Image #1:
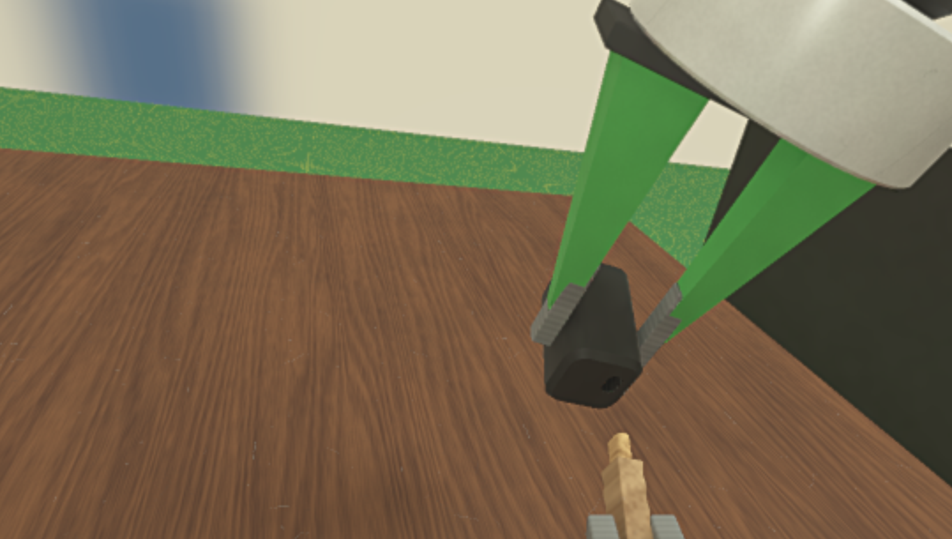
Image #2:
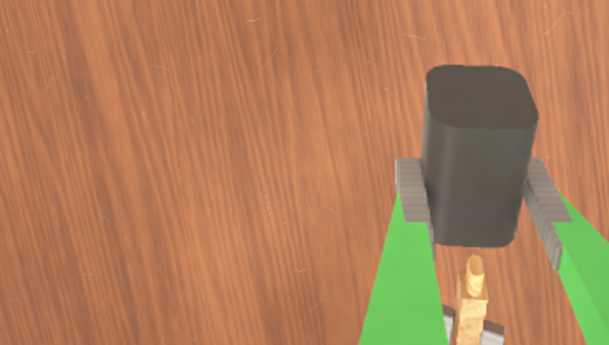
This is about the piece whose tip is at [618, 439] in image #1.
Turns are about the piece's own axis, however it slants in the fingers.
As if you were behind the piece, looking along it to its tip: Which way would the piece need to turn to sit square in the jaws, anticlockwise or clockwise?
anticlockwise
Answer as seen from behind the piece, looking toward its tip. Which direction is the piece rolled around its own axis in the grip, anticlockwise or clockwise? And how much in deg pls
19 deg clockwise
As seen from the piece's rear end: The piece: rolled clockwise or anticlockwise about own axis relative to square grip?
clockwise
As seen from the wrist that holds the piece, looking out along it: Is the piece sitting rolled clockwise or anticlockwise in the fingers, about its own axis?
clockwise
